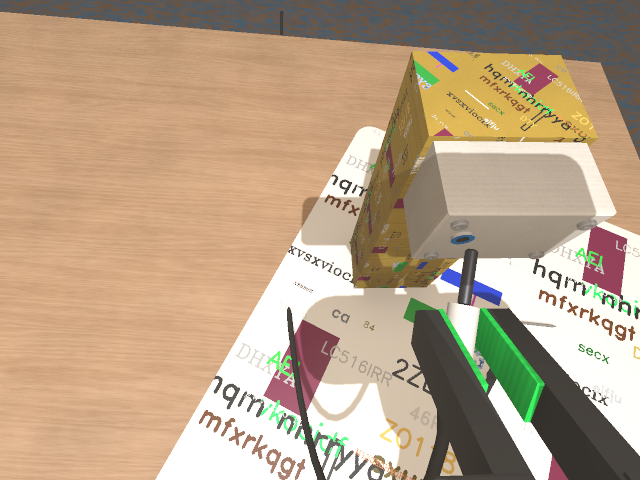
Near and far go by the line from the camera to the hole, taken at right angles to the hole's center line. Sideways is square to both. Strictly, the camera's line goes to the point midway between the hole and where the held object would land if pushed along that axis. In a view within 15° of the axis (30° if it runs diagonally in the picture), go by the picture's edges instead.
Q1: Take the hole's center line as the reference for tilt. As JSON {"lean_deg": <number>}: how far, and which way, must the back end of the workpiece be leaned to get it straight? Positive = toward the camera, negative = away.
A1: {"lean_deg": 8.4}
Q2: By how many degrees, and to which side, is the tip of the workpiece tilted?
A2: 18.9° to the right
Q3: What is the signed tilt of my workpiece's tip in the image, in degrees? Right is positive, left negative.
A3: 18.9°
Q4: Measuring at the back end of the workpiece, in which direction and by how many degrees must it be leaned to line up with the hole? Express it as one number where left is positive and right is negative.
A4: -18.9°
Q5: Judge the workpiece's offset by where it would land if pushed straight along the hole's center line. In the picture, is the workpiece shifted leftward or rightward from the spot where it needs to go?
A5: It's shifted rightward.
